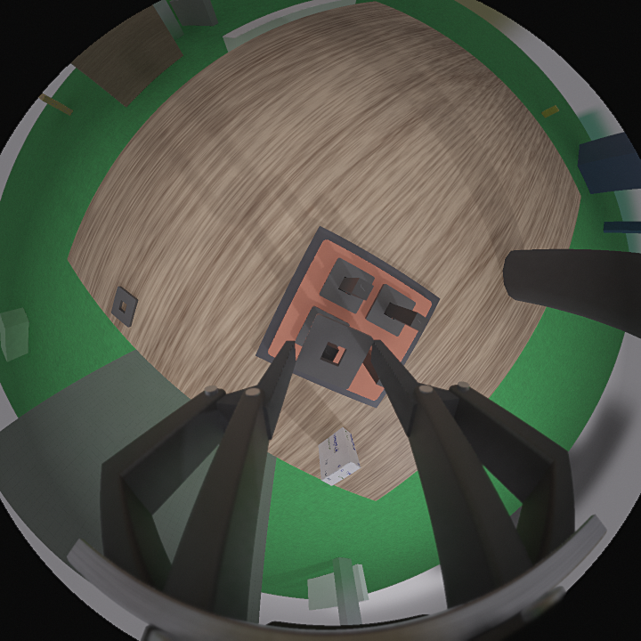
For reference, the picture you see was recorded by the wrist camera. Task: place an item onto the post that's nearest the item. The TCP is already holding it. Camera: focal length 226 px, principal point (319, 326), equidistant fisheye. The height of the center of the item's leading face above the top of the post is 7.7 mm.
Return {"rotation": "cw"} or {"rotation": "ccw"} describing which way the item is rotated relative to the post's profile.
{"rotation": "ccw"}

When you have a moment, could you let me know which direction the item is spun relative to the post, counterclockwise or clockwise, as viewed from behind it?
Counterclockwise

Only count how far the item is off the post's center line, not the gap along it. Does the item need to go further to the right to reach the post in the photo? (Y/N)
N

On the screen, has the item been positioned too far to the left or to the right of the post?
It has been positioned too far to the right.

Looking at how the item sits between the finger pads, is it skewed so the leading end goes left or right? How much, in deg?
Hard to tell from this view: somewhere between 23° left and 6° right. A closer look or another angle would help.

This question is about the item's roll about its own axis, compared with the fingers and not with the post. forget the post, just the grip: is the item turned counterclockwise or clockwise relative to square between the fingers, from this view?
clockwise

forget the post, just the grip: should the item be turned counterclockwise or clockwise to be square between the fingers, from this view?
counterclockwise

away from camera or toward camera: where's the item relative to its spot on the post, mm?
toward camera, 3.3 mm

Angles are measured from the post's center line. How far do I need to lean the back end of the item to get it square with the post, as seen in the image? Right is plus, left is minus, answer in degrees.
5°

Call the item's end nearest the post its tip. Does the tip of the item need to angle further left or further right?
Further left
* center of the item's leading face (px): (333, 351)
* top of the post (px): (328, 354)
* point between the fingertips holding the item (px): (333, 351)
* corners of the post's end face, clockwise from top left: (324, 343), (339, 350), (331, 364), (316, 357)
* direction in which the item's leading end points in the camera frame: [0.03, -0.24, 0.97]
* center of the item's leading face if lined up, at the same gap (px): (329, 358)
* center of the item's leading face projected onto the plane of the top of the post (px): (331, 347)
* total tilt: 5°
